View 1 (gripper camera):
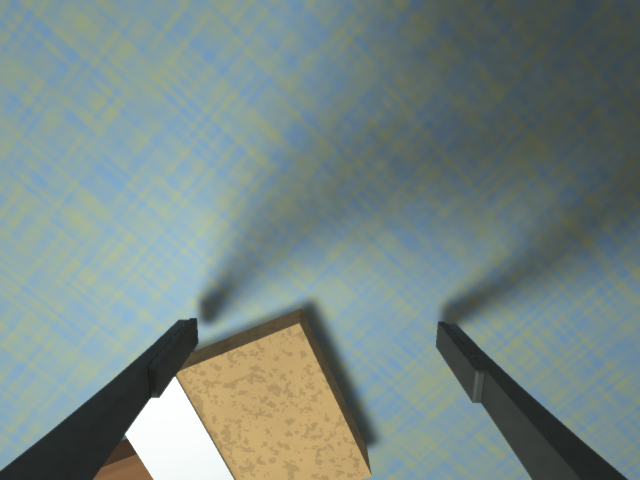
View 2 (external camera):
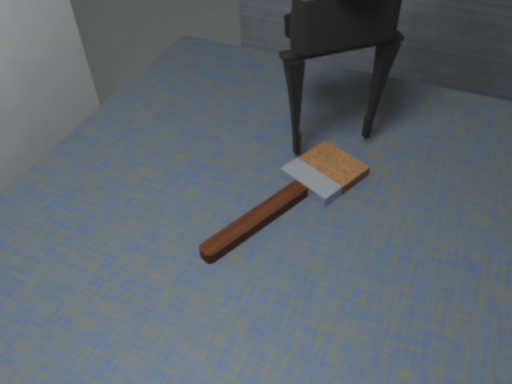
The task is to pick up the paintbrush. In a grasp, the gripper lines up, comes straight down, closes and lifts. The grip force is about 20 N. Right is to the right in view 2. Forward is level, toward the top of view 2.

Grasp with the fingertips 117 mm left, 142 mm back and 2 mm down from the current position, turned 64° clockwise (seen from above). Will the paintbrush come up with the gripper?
Yes.
